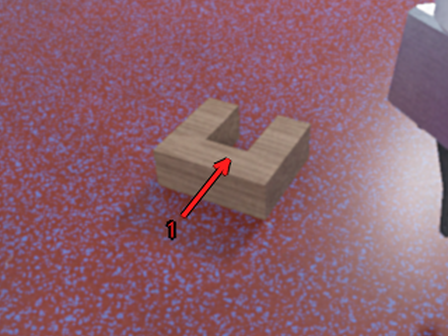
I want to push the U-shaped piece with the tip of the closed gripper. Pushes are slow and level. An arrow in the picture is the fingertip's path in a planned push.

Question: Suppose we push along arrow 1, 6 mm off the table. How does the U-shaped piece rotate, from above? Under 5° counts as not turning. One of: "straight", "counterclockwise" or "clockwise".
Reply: clockwise
